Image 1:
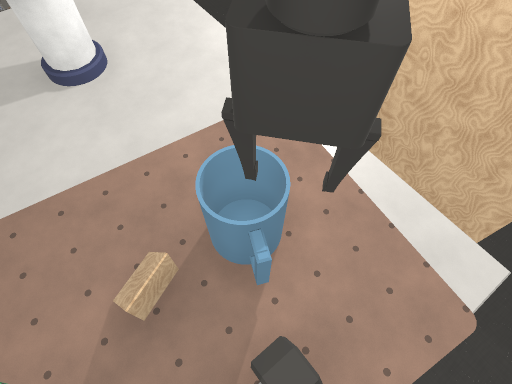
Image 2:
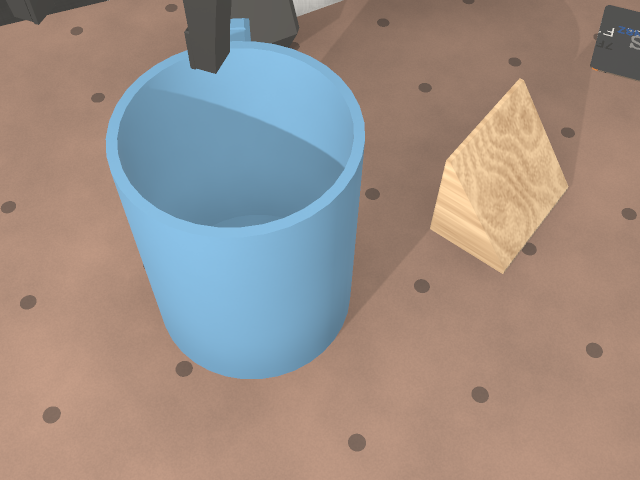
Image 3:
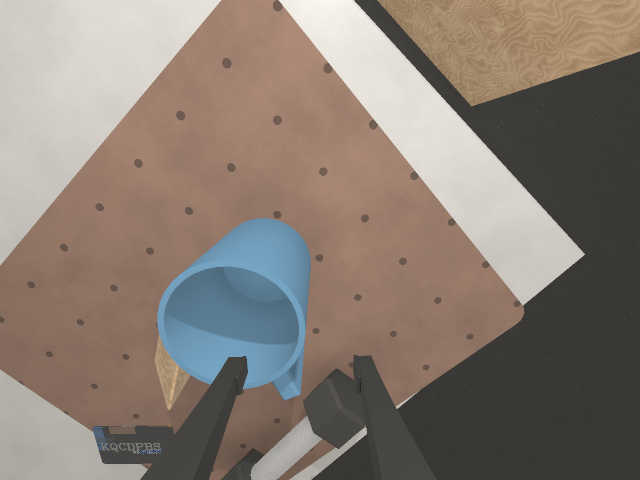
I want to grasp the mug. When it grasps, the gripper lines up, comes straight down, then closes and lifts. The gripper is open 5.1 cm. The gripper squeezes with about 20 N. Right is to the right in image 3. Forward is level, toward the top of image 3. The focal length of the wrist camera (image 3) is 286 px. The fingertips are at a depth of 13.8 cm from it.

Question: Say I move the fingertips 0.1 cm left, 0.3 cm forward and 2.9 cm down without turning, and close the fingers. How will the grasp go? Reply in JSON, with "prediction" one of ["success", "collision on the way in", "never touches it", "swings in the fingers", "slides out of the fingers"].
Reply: {"prediction": "success"}
